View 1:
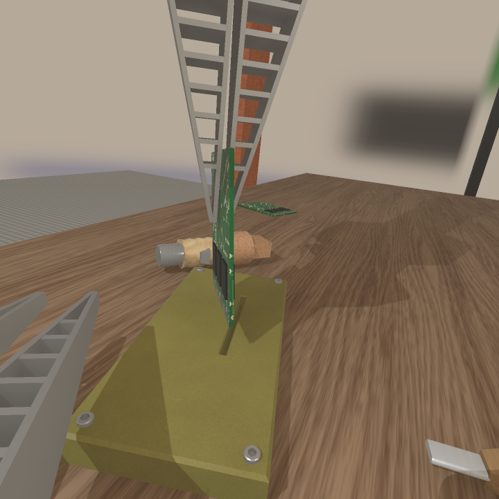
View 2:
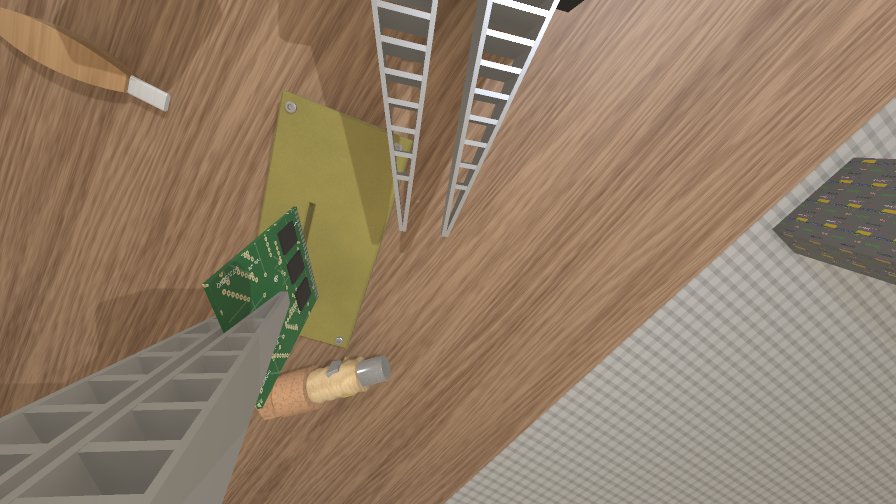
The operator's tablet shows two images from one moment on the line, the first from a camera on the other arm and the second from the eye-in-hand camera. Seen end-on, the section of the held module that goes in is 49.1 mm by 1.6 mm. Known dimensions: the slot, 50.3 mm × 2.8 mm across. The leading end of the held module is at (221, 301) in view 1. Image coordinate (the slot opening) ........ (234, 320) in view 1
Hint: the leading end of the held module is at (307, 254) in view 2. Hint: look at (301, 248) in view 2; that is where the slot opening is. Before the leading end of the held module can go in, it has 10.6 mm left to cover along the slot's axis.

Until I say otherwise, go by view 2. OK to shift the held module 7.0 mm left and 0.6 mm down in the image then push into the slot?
Not yet. Swing the held module's tail end 3° left and 6° up in the image, pivoting on its leading end. Roll it 22° clockwise, as seen from its tail end. Then make that move, and slide it straight in.

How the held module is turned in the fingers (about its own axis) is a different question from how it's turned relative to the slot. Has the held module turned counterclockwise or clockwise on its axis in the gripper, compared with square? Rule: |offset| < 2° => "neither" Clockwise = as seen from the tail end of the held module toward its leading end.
neither
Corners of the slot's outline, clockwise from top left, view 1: (240, 295), (245, 296), (226, 354), (219, 353)
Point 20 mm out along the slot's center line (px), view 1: (238, 282)
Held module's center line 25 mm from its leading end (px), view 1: (221, 248)
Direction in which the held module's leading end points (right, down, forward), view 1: [-0.02, 0.97, 0.25]
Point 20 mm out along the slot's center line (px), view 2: (283, 263)
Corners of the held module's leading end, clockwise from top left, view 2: (293, 207), (297, 207), (318, 295), (315, 295)
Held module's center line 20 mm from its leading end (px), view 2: (291, 275)
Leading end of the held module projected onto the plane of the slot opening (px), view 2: (315, 247)
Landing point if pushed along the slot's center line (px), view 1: (220, 321)

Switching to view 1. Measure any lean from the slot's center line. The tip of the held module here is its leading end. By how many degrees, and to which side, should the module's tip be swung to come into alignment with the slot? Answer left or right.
4 degrees, left

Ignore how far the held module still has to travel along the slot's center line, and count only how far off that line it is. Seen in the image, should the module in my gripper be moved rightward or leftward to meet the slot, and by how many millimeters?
Rightward, 6.7 mm

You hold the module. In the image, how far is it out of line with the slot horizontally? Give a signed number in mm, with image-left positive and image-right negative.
+6.7 mm
